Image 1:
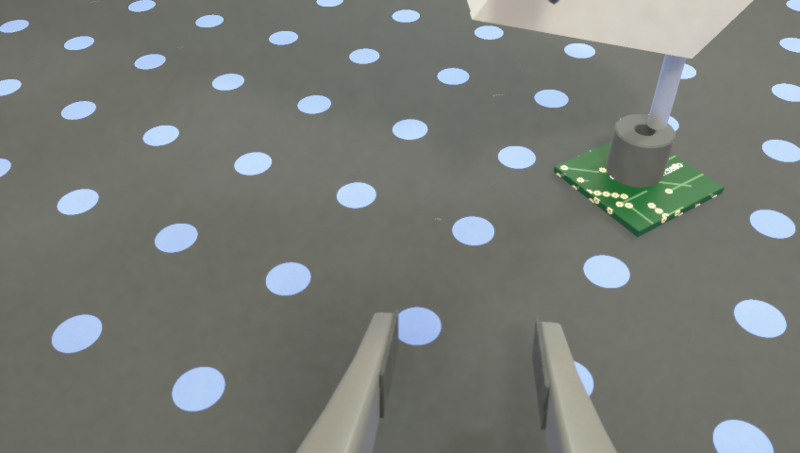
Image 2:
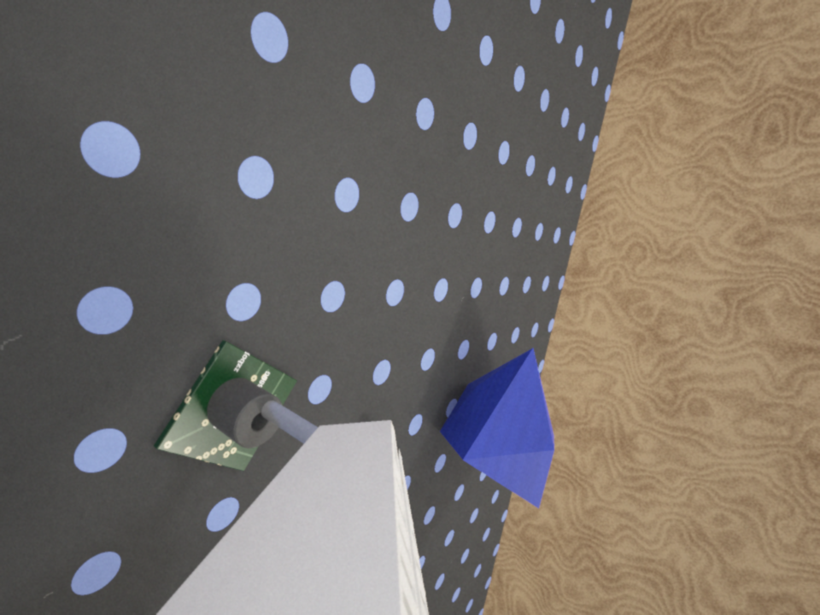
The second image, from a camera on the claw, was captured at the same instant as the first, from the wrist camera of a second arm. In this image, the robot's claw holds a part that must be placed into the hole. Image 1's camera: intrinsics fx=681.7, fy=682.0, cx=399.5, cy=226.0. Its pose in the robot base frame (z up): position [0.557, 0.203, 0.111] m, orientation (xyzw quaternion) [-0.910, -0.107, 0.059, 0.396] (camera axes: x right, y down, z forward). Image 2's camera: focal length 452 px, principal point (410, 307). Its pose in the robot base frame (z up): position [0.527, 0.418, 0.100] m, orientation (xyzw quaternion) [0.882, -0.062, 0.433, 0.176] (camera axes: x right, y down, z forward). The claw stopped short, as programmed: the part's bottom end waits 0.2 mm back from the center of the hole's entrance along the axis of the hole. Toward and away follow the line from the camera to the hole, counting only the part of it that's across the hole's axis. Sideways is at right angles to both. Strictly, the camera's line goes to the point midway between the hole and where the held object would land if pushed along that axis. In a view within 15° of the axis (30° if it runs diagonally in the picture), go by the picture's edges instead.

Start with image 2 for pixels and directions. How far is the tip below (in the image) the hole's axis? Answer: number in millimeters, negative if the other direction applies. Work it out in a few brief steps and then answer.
Tip at (269, 409), hole at (260, 421)
Gap along the axis ≈ 0.2 mm
Pushed straight in, it lands at (268, 408)
Its miss has a component of 15.5 px toward the top of the picture
Scale that way ≈ 4.27 px/mm
Offset = 15.5 / 4.27 = 3.6 mm
=> -3.6
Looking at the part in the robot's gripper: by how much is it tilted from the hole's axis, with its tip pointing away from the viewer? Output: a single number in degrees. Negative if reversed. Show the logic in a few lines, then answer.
If it were straight, the part would be seen about 46° from end-on
It's seen about 46° from end-on
Its back end leans 46 - 46 = 0°
=> 0
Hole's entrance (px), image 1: (645, 129)
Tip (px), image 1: (656, 124)
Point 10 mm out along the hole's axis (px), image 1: (654, 93)
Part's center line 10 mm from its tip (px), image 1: (666, 88)
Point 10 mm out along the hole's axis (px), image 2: (285, 438)
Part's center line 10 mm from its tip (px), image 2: (294, 425)
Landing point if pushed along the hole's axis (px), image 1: (656, 125)
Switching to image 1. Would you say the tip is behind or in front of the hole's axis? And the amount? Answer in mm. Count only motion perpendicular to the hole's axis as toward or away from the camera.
Behind, 2.8 mm
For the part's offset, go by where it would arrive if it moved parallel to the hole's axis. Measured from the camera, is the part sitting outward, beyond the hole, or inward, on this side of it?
Outward
